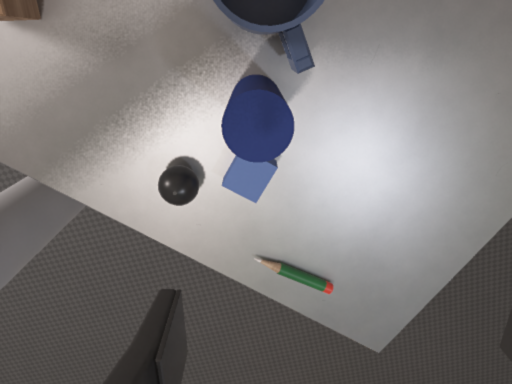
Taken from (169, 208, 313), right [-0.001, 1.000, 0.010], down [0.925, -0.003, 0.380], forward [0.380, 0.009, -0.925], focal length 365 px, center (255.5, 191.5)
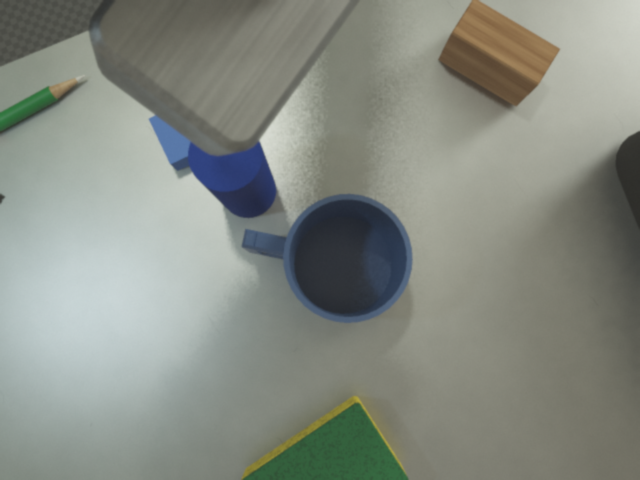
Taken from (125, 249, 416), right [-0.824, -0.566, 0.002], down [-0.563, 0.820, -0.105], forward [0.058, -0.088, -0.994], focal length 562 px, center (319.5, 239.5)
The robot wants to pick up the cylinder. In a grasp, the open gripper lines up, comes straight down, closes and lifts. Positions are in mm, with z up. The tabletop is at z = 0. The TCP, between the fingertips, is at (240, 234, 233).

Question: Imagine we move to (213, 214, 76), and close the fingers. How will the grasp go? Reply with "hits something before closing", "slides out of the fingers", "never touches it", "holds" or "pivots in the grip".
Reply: holds

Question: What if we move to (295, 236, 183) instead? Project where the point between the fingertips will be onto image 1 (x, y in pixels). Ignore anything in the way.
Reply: (312, 338)

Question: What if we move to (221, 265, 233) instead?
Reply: (473, 260)

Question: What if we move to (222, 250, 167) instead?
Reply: (350, 176)

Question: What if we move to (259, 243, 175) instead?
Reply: (331, 260)
